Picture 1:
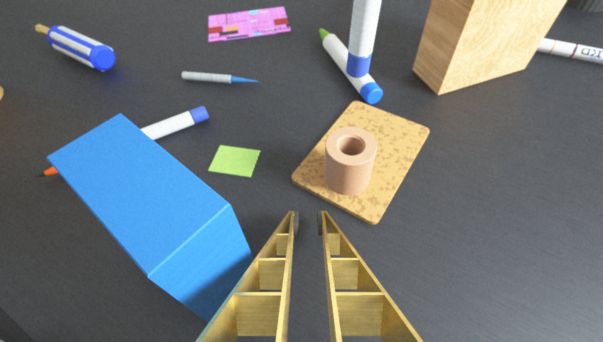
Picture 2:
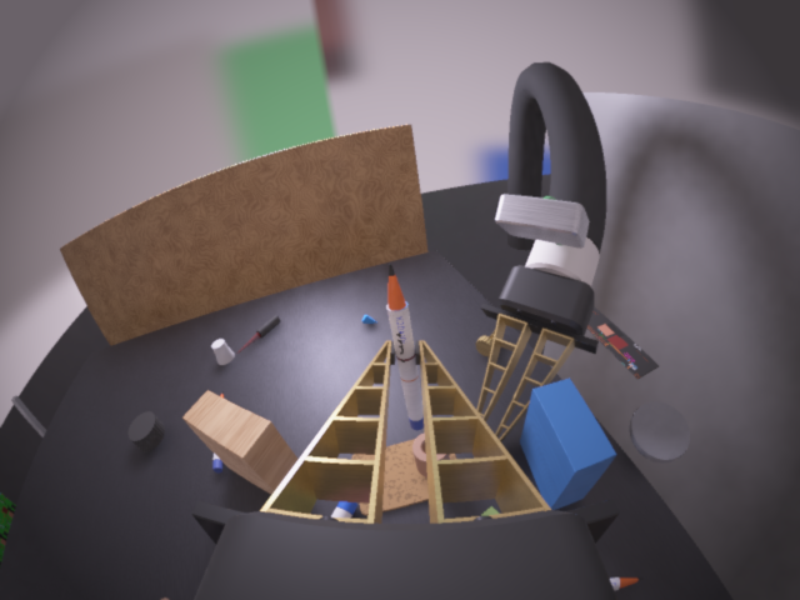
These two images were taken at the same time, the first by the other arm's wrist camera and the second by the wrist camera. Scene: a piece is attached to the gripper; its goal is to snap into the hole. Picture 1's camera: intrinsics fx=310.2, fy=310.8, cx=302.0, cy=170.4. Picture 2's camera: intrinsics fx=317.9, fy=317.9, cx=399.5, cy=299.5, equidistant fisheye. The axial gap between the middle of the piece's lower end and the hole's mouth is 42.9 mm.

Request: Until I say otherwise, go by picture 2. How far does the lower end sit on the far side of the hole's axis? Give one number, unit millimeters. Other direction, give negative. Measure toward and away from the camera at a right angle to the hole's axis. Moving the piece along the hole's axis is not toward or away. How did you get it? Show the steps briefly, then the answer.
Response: Picture 2: lower end at (418, 425), hole at (430, 446)
Picture 1: lower end at (356, 72), hole at (351, 144)
Let g be the gap along the axis, d the offset away from picture 2's camera, and s the offset to the right in picture 2
s ≈ -6.7 mm
In picture 2 it looks 16.5 mm out along the axis: 0.51 g + 0.86 d + 0.02 s = 16.5
In picture 1 it looks 35.4 mm out along the axis: 0.67 g - 0.39 d - 0.63 s = 35.4
Solving: g = 43.0 mm, d = -6.1 mm
Answer: -6.1
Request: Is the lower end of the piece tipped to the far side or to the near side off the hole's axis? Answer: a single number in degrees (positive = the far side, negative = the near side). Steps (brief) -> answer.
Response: If it were straight, the piece would be seen about 35° from end-on
It's seen about 36° from end-on
Its top leans 36 - 35 = 1° to the far side, so its lower end points to the near side
Answer: -1
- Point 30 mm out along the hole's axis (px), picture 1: (356, 105)
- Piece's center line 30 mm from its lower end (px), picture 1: (365, 10)
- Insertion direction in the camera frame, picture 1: [0.04, 0.60, 0.80]
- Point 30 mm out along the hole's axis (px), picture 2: (427, 426)
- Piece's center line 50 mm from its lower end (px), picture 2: (409, 376)
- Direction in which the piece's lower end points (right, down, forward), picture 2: [0.14, 0.85, 0.51]
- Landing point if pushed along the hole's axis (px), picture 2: (423, 453)
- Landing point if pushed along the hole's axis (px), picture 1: (349, 133)
